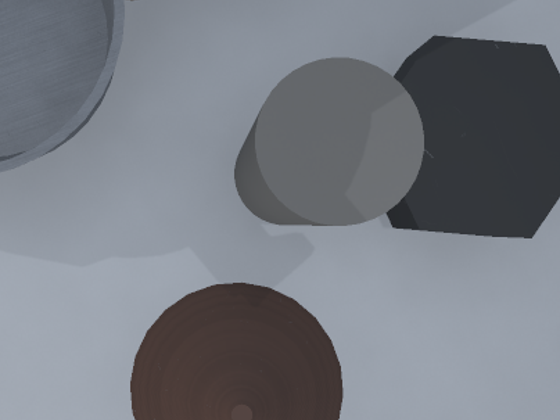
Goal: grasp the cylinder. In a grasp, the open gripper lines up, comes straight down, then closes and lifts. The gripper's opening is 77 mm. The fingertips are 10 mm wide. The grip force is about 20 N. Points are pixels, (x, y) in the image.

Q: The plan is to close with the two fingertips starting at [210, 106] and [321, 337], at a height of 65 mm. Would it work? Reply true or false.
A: false
